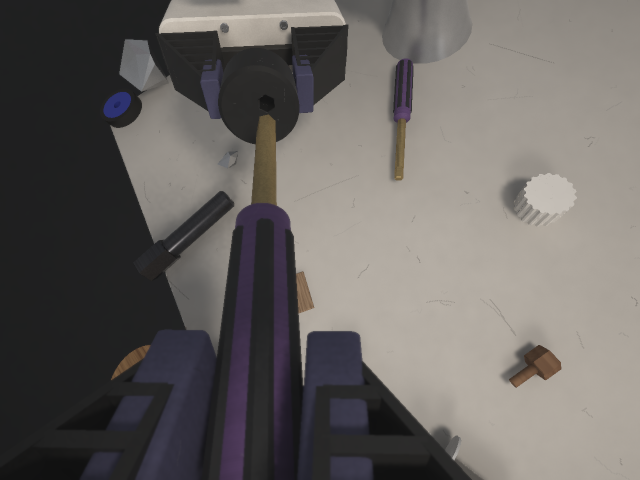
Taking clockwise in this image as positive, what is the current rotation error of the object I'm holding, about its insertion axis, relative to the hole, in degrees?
+20°
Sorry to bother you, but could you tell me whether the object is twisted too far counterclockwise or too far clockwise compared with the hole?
Clockwise
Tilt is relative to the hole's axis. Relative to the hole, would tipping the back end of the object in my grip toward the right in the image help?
Yes
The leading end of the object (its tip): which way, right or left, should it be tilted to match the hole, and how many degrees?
Left, 2°
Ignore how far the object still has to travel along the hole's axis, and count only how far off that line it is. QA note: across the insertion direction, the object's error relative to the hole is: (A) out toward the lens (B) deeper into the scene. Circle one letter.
A
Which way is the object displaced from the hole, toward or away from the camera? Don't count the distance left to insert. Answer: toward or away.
toward
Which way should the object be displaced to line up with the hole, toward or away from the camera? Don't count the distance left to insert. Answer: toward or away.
away
